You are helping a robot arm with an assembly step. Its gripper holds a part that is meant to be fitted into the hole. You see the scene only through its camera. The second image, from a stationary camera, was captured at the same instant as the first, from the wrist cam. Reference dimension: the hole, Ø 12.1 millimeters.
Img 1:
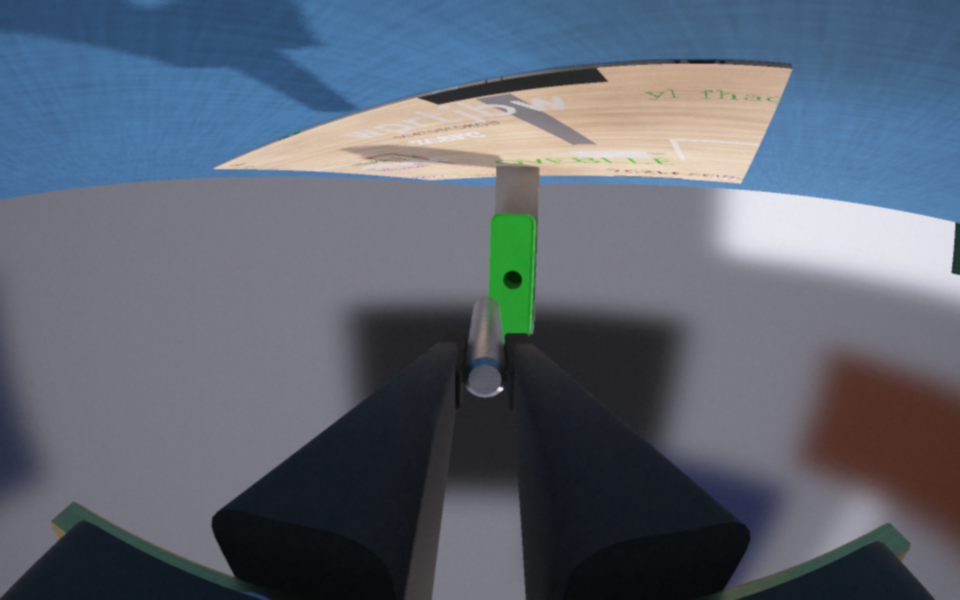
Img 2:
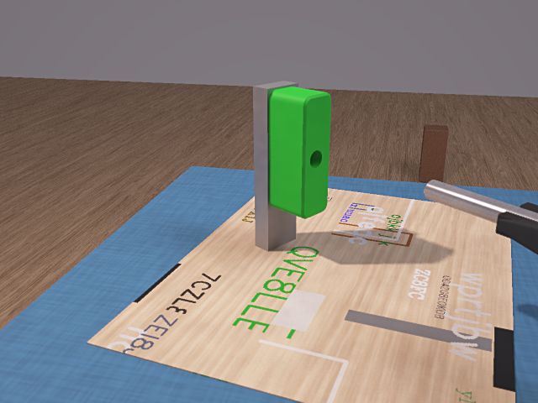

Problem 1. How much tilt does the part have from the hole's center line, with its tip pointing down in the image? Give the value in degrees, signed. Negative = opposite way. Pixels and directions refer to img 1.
-1
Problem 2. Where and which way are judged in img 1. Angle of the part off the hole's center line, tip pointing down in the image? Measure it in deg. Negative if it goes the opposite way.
-1
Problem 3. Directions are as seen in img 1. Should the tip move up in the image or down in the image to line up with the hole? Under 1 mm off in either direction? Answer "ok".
ok
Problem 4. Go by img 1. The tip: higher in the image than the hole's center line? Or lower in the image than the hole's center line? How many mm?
Higher, 0.1 mm
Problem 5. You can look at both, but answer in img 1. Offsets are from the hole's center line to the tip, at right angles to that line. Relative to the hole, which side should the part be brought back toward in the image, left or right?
Right
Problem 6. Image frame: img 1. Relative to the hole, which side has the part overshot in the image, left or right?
Left
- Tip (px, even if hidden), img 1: [486, 308]
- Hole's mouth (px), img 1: [512, 280]
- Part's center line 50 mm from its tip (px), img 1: [485, 347]
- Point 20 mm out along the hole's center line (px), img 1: [509, 285]
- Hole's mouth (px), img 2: [316, 159]
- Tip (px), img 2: [428, 188]
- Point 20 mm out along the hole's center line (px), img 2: [339, 165]
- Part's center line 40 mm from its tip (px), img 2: [492, 210]
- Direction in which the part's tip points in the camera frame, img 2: [-0.58, -0.29, 0.76]
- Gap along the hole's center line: 81.1 mm
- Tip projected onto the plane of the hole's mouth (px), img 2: [319, 158]
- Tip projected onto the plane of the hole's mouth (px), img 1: [506, 279]
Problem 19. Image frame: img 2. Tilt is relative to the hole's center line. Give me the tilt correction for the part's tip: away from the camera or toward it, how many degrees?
Toward the camera, 8°
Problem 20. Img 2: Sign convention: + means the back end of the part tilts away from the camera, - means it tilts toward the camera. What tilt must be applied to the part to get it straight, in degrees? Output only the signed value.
+8
